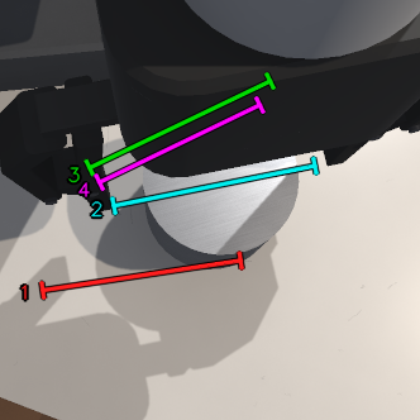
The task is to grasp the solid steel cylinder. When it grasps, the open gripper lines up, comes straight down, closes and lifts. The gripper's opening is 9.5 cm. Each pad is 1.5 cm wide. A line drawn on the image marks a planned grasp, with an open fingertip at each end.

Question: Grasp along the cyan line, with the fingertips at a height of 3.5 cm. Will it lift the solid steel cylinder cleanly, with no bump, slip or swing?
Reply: Yes
